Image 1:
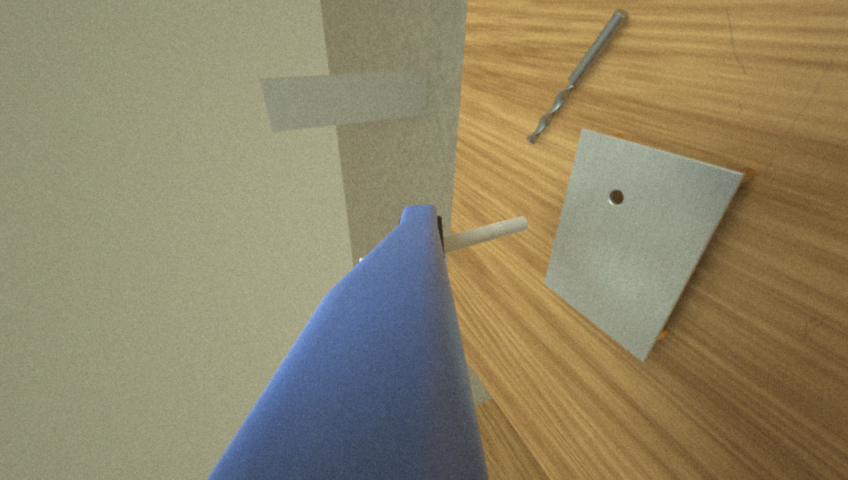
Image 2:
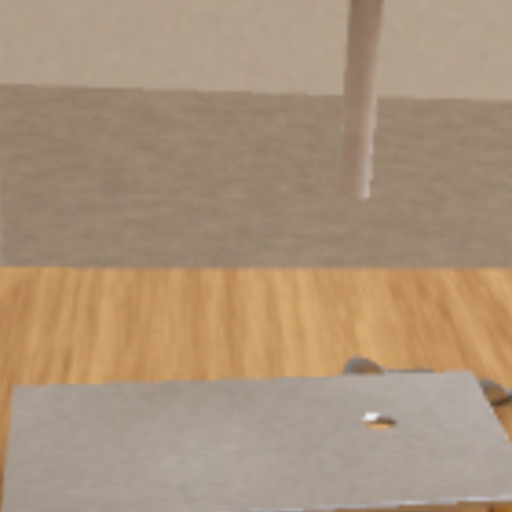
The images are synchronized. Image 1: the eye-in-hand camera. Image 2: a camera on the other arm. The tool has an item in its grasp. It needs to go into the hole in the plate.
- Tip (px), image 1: (522, 223)
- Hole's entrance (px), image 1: (615, 197)
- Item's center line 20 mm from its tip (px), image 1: (482, 234)
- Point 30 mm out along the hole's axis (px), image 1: (563, 212)
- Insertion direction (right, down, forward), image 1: [0.89, -0.24, 0.39]
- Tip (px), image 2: (352, 194)
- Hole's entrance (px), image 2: (379, 421)
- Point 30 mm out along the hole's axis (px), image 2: (384, 273)
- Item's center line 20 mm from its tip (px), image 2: (360, 90)
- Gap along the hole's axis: 43.4 mm
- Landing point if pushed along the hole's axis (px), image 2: (347, 408)
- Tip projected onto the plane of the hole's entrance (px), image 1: (597, 201)

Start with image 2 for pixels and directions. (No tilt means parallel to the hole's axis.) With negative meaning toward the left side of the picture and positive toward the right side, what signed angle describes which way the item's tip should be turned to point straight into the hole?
+2°

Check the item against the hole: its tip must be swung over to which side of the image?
Right

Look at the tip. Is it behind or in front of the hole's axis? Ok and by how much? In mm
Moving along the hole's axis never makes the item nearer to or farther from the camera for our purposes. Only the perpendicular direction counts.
6.5 mm behind

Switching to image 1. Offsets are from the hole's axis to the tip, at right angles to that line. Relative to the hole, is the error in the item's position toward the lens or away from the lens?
Away from the lens
